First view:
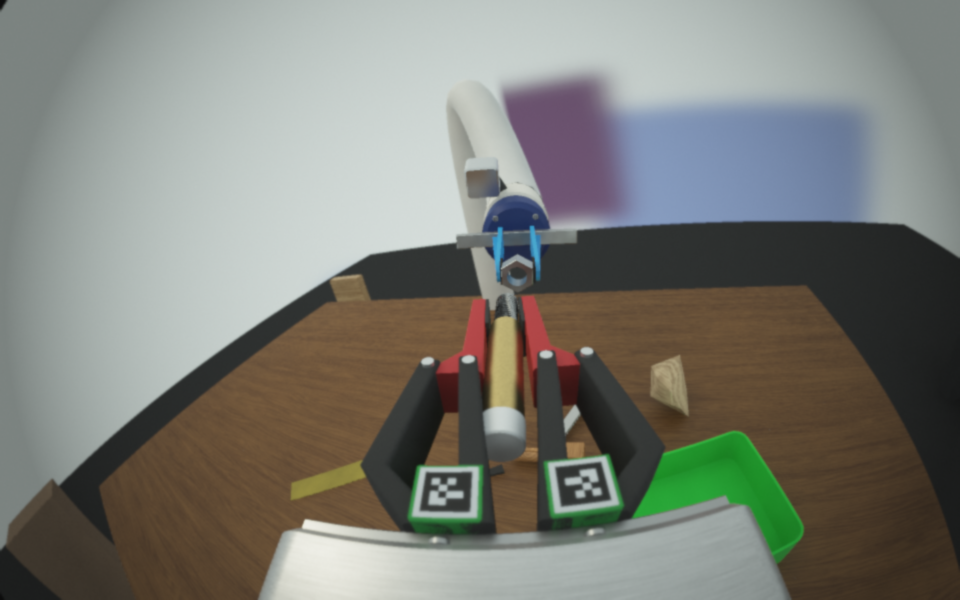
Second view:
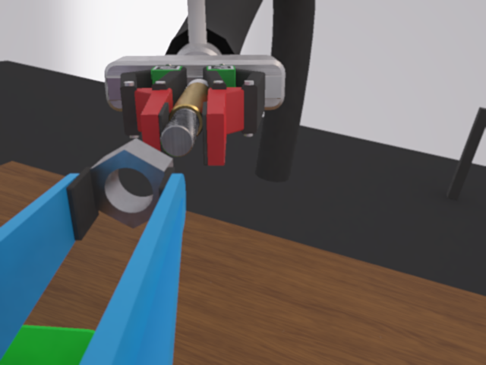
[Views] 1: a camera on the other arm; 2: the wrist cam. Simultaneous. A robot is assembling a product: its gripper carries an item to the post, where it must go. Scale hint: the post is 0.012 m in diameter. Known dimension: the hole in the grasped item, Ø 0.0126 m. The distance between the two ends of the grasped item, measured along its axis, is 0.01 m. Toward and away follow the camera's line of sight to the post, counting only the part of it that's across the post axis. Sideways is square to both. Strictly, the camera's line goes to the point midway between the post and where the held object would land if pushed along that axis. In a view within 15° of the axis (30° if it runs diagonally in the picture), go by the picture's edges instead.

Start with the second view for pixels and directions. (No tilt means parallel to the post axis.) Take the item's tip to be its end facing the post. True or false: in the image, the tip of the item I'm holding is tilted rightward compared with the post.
True
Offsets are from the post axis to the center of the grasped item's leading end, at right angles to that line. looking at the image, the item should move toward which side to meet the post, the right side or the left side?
the right side
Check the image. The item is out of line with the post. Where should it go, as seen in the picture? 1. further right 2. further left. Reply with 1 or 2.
1
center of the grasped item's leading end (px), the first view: (517, 276)
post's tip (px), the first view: (507, 302)
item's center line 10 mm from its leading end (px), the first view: (518, 270)
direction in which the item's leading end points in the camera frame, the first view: [-0.14, 0.45, -0.88]
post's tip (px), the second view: (176, 141)
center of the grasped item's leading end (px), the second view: (140, 176)
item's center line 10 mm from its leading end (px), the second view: (129, 190)
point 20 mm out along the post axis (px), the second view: (168, 159)
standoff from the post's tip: 34.9 mm
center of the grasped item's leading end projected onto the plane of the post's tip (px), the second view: (160, 141)
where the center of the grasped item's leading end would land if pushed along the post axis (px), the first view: (517, 302)
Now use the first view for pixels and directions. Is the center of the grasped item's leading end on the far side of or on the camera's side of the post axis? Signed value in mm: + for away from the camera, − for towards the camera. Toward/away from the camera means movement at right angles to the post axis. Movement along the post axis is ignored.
-0.3
